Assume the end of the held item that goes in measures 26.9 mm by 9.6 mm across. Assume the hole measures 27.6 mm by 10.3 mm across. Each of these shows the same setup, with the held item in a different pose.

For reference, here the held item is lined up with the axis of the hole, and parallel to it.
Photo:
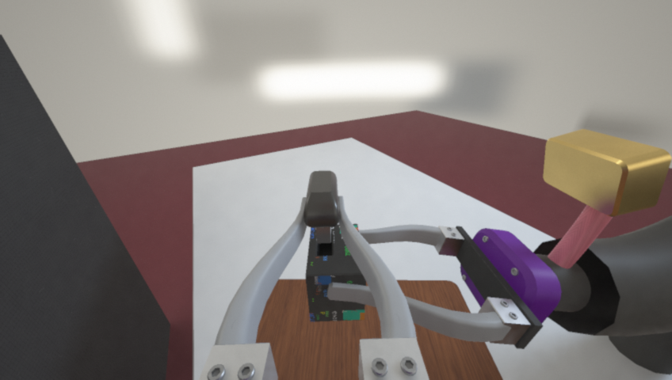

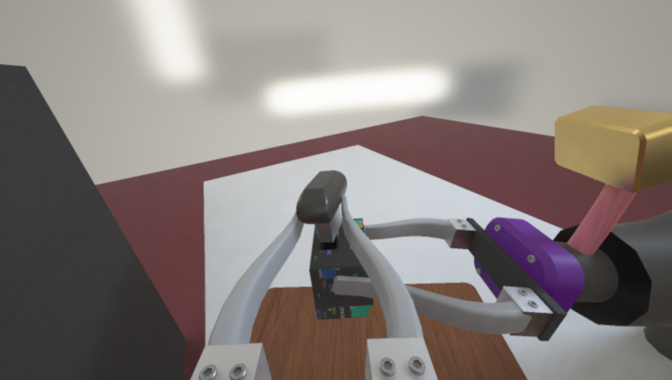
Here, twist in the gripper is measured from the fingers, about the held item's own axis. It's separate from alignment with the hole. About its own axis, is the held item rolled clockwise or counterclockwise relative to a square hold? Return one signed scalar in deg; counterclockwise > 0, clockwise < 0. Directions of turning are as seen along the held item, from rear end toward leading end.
-15.1
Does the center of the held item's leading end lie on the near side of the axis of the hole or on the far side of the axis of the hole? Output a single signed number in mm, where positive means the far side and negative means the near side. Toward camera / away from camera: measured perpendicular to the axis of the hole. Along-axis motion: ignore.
0
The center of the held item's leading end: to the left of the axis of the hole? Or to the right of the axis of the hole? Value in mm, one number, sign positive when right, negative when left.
2
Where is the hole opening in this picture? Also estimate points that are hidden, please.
(329, 236)
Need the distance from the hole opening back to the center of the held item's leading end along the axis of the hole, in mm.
4 mm

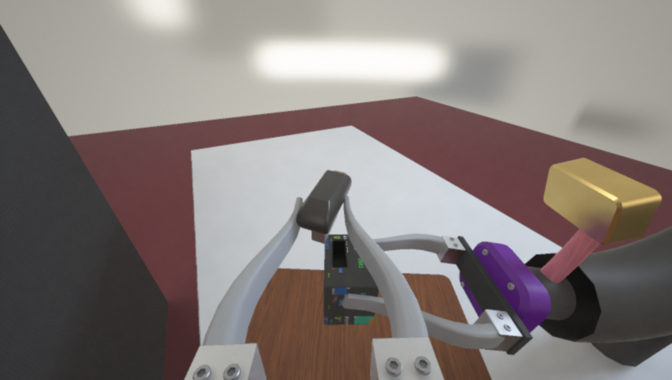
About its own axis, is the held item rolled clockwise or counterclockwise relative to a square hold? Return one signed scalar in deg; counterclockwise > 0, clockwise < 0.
-19.7
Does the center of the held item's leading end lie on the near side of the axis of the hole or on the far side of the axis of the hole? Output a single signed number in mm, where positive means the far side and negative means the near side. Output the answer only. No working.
-2
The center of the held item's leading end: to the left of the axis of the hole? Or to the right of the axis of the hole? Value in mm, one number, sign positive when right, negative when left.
-11
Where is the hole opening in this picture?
(339, 252)
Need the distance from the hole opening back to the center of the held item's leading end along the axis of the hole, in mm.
24 mm

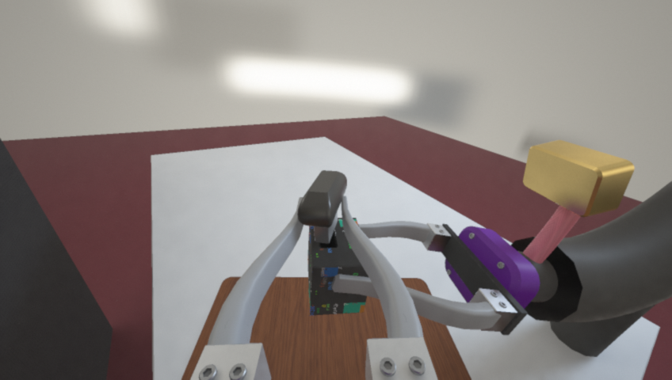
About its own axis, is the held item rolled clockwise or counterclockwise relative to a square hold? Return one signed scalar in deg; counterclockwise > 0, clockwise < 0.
-14.0
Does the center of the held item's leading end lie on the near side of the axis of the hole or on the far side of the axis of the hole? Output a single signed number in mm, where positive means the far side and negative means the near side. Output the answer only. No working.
0
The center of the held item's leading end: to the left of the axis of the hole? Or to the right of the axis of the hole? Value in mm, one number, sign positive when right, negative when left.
0
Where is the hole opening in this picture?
(326, 233)
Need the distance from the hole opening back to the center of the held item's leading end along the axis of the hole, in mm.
3 mm

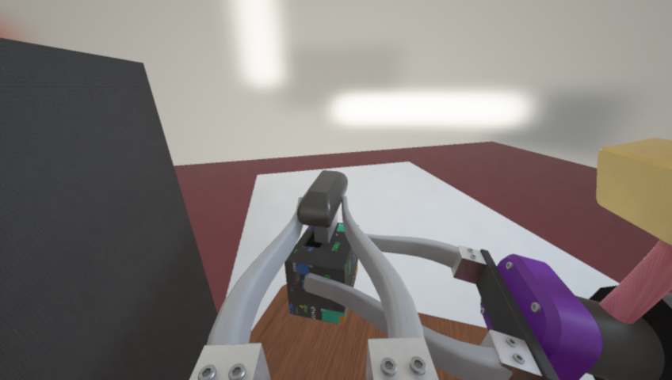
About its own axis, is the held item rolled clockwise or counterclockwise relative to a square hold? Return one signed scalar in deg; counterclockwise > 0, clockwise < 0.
-15.1
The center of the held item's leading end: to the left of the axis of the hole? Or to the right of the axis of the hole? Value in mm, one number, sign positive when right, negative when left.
6
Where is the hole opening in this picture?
(318, 234)
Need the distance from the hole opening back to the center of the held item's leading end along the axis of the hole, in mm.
3 mm

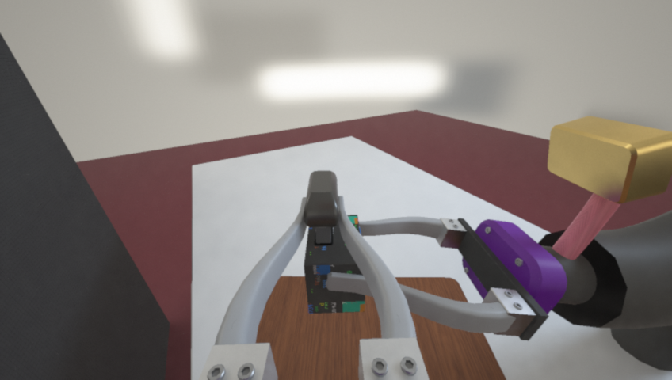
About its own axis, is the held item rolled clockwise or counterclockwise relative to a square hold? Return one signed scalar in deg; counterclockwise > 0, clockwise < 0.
0.0
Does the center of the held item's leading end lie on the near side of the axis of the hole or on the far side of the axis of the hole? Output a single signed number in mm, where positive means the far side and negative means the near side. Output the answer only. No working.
0
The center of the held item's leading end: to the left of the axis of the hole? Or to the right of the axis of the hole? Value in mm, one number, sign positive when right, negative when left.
0
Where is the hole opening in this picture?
(324, 231)
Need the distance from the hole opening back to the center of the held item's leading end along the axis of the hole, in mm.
0 mm

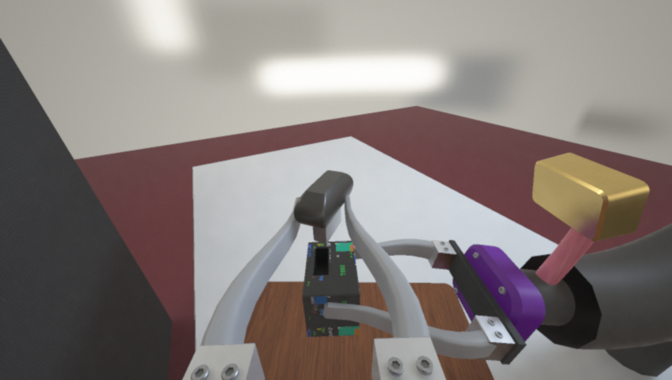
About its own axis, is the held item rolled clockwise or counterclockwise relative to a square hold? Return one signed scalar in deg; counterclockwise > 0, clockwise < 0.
-23.6
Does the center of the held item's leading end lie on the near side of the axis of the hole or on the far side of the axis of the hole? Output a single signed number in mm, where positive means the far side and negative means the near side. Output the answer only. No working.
1
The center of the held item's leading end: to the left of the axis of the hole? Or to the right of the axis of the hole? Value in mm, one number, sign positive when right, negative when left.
6
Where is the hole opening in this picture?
(321, 259)
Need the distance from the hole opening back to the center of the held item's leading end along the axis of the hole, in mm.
26 mm

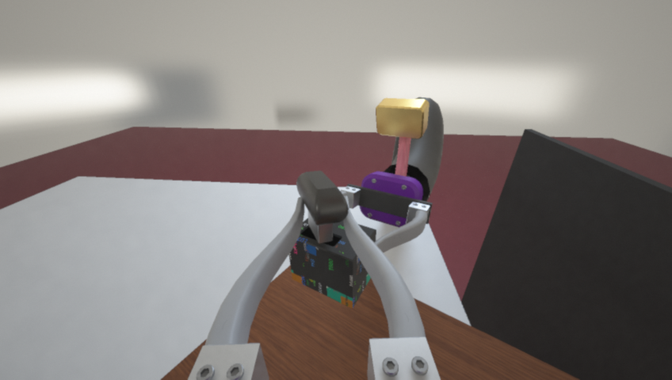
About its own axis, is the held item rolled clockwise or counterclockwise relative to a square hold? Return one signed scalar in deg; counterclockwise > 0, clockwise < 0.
18.9
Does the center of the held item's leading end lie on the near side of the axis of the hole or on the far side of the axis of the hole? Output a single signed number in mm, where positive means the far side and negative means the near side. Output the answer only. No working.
0
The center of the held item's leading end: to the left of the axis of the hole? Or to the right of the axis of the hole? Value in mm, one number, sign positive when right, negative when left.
0
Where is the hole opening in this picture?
(320, 235)
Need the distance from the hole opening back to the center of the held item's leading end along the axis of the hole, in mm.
3 mm
